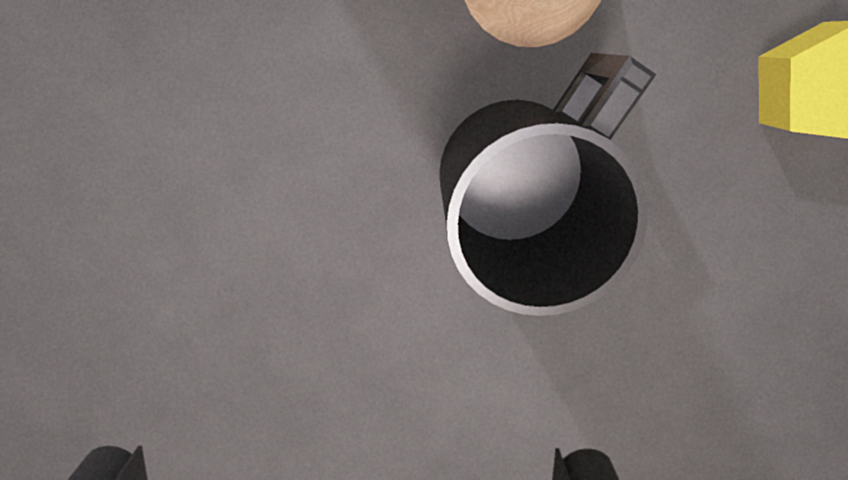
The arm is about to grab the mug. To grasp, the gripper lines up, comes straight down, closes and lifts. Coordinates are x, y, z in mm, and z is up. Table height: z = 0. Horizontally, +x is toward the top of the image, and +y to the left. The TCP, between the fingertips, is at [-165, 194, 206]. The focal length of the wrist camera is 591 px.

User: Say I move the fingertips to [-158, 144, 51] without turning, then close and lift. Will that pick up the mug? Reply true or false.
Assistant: false
